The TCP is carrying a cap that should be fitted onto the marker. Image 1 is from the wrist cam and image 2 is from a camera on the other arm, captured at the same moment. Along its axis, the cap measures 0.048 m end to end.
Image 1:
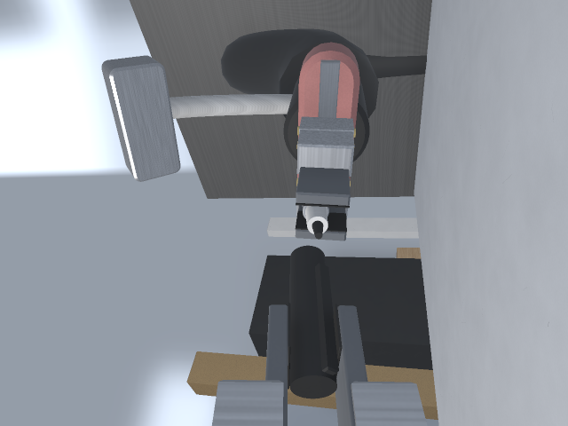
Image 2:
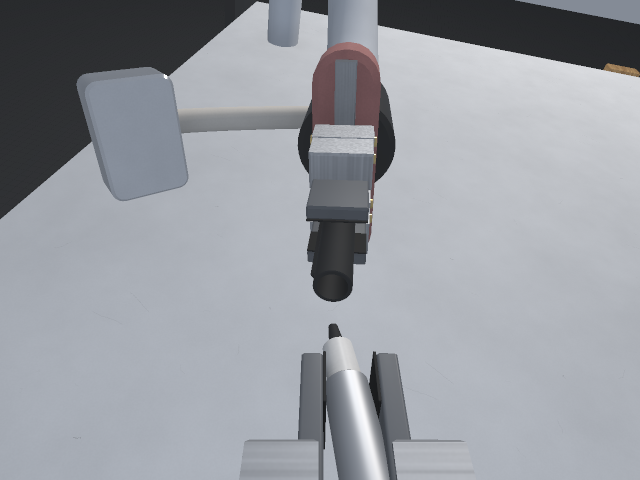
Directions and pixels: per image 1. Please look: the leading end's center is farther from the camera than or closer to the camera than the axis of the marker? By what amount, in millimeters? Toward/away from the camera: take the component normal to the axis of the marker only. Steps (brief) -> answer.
Image 1: leading end at [307, 257], marker at [318, 235]
Image 2: leading end at [332, 287], marker at [332, 326]
Let g be the gap along the axis, d the offset away from image 1's camera, and s the offset to the right in image 1
s ≈ -4.9 mm
In image 1 it looks 7.3 mm out along the axis: 0.5 g + 0.86 d + 0.03 s = 7.3
In image 2 it looks 12.0 mm out along the axis: 0.71 g - 0.2 d - 0.68 s = 12.0
Solving: g = 12.6 mm, d = 1.3 mm
Answer: Farther, 1.3 mm
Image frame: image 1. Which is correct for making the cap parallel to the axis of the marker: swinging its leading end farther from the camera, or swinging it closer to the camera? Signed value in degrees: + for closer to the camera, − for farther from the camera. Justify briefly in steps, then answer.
Leading end at [307, 257]
30 mm back along its center line: [310, 328]
If it were straight, that would be at [310, 313]
The difference has a component of 16.6 px farther from the camera
At about 2.56 px/mm, that's 16.6 / 2.56 = 6.5 mm
Its tail end leans asin(6.5 / 30) = 13° that way, so its leading end points closer to the camera
Answer: -13
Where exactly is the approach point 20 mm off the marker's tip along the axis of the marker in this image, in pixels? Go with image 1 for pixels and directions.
[322, 265]
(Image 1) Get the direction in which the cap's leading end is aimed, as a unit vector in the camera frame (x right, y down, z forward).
[0.01, -0.64, 0.77]
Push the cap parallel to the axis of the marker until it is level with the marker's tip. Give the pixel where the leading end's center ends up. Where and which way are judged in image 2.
[339, 314]
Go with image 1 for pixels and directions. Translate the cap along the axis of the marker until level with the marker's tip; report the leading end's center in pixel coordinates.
[306, 239]
